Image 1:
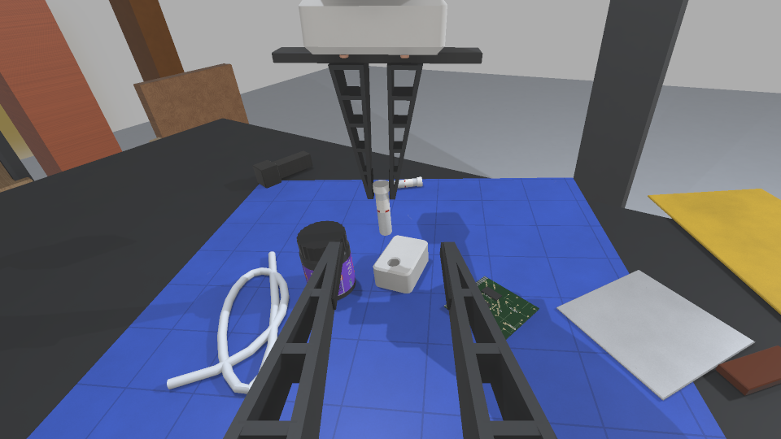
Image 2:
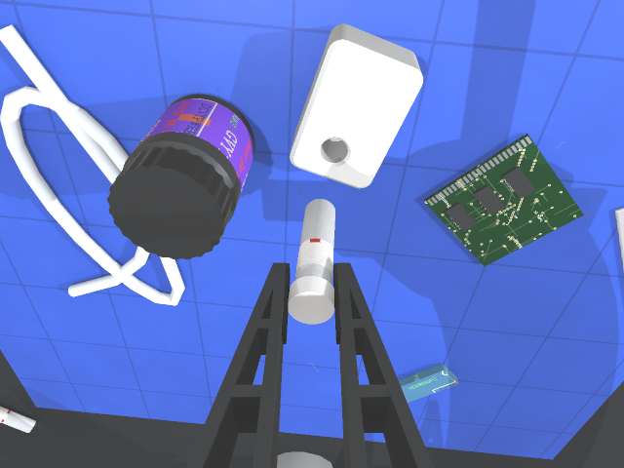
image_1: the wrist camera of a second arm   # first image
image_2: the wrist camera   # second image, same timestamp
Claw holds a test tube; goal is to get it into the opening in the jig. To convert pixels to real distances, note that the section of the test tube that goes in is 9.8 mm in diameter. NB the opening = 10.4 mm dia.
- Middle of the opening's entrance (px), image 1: x=393, y=261
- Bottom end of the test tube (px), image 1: x=385, y=232
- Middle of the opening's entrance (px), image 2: x=333, y=152
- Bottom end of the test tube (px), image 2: x=320, y=210
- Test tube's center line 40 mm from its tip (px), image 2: x=311, y=300
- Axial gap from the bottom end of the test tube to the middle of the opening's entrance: 32 mm
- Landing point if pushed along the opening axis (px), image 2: x=325, y=160
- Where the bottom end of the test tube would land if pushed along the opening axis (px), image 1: x=389, y=264
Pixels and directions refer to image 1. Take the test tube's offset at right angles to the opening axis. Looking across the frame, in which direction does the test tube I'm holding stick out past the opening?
To the left.
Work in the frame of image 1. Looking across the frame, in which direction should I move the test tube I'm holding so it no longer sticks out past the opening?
To the right.
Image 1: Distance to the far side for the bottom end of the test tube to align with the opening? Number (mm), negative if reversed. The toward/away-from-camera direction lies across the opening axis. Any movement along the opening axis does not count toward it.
+3
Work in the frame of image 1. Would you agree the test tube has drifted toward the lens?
Yes
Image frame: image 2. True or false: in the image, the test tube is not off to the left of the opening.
False
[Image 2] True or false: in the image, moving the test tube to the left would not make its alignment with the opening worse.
False
